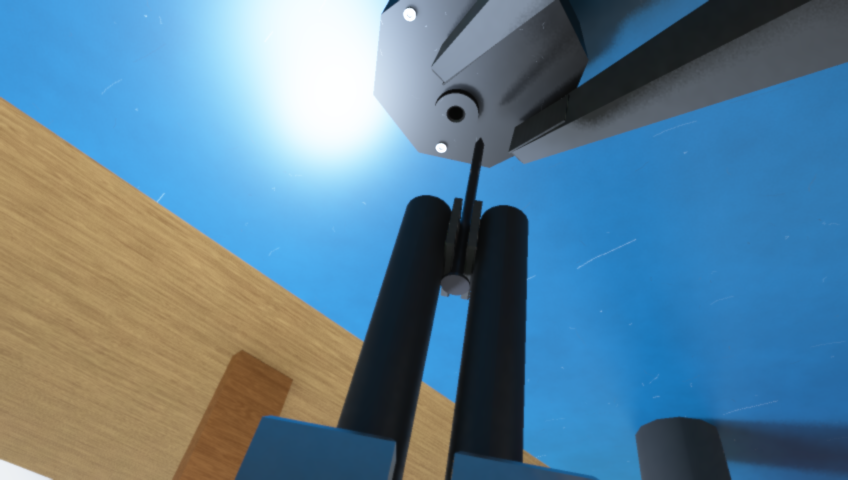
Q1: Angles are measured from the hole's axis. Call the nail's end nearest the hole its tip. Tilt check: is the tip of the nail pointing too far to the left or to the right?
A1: right
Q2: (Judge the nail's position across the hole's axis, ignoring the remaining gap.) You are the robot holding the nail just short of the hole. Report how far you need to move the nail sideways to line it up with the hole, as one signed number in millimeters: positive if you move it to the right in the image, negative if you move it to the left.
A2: -10.5 mm
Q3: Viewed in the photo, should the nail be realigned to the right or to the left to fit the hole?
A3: Left
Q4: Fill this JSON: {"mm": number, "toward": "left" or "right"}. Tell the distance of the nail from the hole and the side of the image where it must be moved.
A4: {"mm": 10.5, "toward": "left"}
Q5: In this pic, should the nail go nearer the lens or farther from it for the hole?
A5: Nearer
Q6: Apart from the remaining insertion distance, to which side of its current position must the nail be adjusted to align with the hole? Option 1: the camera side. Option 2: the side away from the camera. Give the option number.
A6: 1
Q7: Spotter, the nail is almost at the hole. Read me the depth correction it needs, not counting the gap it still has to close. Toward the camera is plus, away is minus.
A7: +3.6 mm
